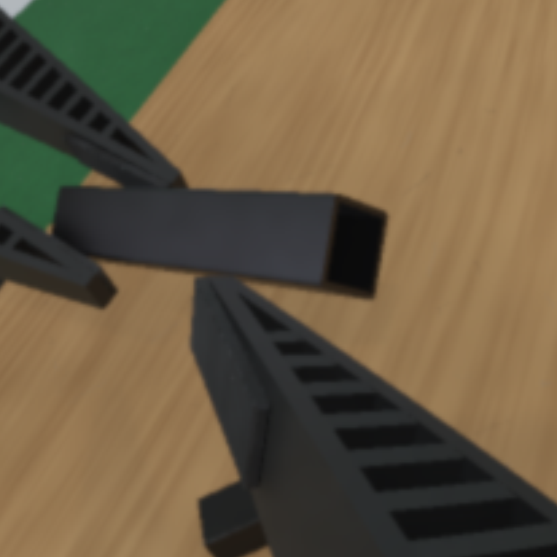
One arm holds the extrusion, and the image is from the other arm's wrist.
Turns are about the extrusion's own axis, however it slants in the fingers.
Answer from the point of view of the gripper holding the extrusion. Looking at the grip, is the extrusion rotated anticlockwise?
No

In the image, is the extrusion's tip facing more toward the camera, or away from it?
Toward

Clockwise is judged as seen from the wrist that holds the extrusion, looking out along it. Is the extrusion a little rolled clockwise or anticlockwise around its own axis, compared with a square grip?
Clockwise
